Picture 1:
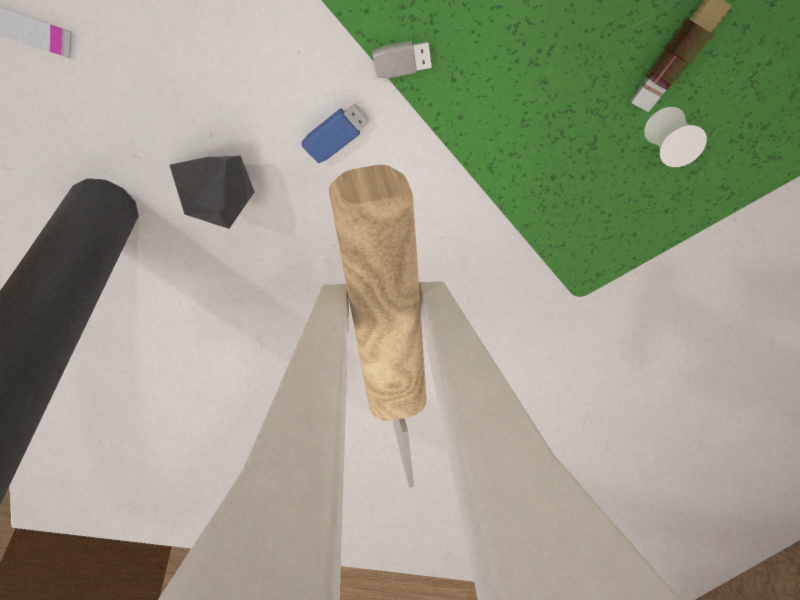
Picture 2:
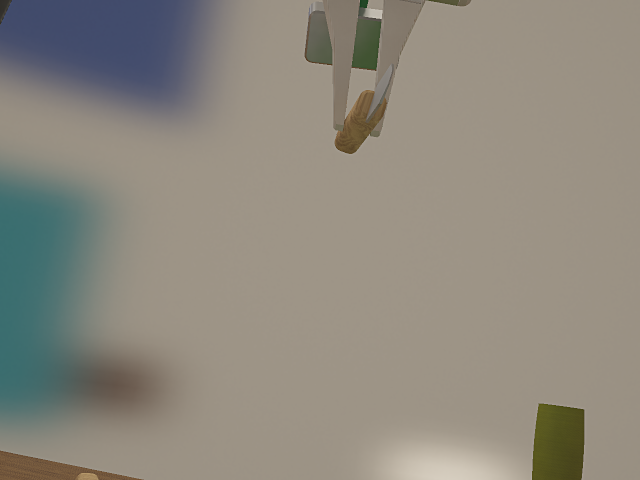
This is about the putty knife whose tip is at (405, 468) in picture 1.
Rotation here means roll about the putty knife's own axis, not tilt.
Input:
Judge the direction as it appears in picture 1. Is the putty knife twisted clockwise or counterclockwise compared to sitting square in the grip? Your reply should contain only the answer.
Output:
counterclockwise
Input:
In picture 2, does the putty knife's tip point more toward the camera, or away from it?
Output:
toward
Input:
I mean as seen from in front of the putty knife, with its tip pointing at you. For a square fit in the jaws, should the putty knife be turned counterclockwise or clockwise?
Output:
counterclockwise
